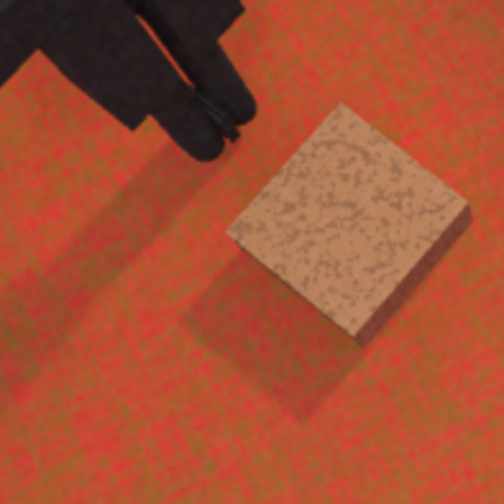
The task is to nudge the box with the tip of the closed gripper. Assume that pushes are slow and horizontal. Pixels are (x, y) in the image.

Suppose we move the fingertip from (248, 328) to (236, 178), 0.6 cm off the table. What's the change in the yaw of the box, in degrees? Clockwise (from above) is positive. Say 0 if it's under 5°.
35
